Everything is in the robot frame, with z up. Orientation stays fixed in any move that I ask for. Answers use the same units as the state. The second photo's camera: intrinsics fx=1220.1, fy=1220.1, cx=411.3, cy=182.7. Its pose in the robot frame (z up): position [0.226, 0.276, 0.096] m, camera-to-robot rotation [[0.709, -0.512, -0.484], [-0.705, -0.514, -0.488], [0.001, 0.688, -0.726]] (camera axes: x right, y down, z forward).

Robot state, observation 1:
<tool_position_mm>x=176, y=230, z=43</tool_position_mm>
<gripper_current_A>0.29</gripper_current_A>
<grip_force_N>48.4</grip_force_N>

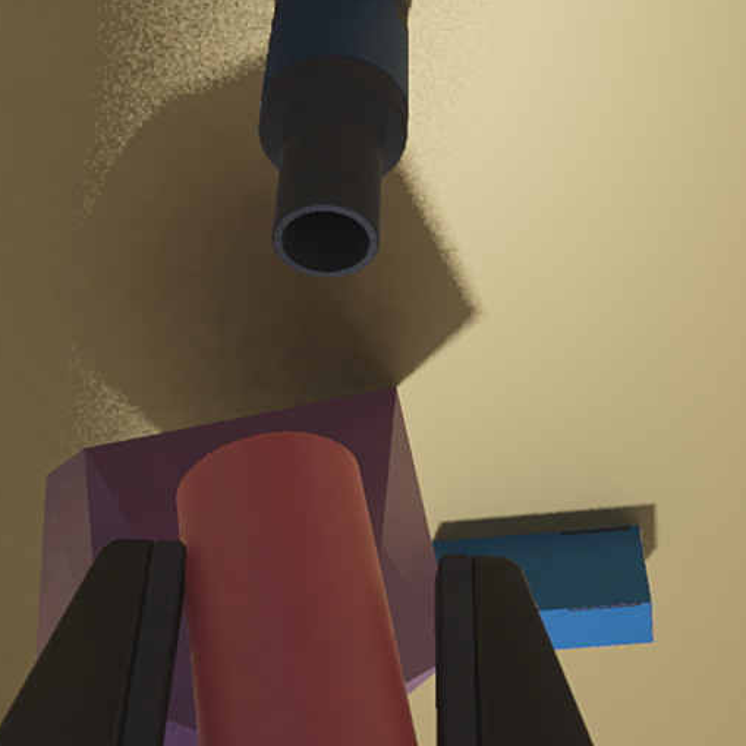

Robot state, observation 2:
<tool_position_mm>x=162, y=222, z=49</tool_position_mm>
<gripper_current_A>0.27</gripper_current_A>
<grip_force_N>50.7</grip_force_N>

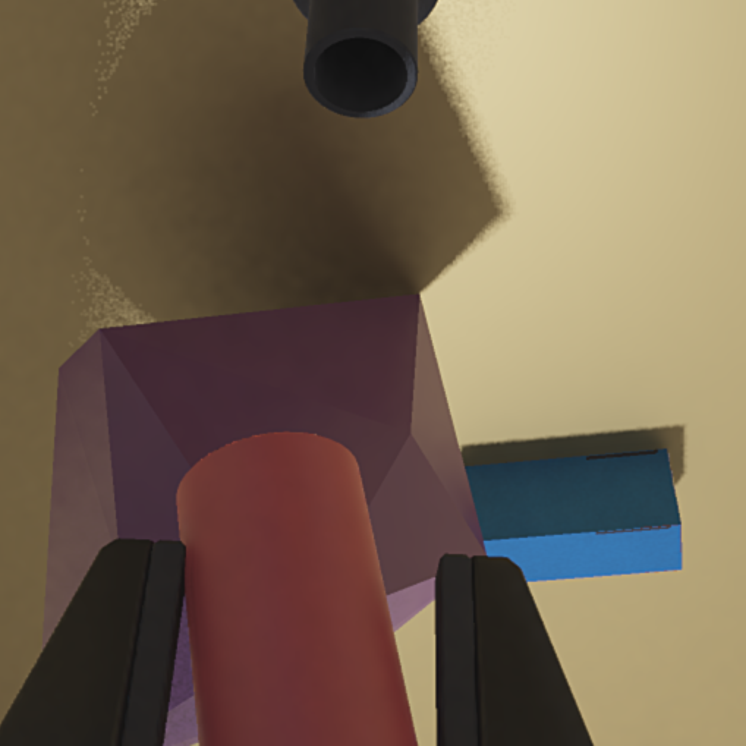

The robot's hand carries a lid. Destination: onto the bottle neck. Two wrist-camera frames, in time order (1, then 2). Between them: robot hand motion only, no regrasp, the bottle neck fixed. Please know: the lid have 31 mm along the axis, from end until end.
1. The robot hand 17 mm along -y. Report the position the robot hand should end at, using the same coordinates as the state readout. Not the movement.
x=162, y=205, z=49
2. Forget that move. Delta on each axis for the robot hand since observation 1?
x=-14, y=-8, z=6
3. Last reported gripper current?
0.27 A
